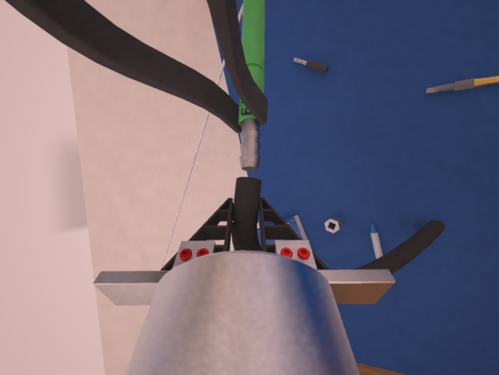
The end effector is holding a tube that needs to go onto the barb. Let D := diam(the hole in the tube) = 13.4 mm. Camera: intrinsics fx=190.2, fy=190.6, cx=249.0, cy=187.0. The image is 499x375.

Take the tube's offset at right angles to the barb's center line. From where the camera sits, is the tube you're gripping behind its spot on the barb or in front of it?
Behind

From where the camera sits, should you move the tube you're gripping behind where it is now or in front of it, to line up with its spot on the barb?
In front

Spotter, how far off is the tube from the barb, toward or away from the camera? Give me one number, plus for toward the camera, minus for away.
-18 mm

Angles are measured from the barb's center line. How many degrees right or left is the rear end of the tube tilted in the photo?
4.4° left.

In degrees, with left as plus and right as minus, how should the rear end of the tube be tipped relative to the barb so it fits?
-4.4°

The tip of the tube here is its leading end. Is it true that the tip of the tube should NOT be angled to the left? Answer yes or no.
no
